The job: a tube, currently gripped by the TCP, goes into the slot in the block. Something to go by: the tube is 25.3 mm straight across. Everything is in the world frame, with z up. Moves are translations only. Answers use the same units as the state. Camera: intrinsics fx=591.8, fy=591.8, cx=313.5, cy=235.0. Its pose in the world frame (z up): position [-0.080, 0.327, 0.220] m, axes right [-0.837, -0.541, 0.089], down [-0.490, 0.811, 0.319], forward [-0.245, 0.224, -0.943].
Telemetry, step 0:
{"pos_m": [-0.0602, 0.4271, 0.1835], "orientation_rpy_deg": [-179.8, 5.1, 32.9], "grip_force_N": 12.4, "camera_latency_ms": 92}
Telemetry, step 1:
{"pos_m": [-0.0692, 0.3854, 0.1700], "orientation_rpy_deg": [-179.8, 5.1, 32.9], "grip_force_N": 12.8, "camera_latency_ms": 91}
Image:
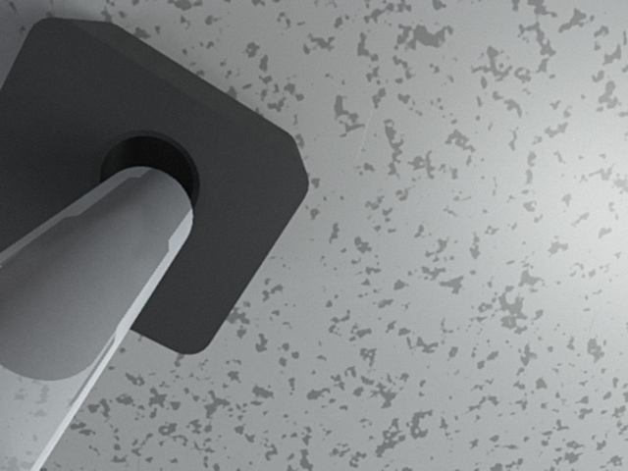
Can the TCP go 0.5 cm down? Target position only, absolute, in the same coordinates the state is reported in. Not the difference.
[-0.0692, 0.3854, 0.1650]
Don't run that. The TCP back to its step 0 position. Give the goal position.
[-0.0602, 0.4271, 0.1835]
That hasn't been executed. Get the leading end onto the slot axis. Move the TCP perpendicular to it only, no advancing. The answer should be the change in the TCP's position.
[0.0042, -0.0039, 0.0000]
